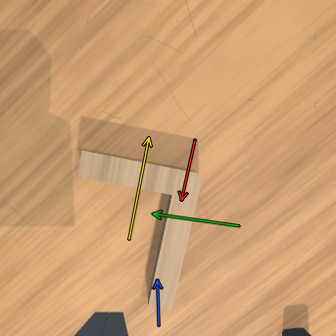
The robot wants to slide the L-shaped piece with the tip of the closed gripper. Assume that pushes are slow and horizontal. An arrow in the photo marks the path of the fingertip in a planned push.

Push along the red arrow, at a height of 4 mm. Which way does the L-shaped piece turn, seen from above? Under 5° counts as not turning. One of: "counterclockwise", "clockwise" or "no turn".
clockwise
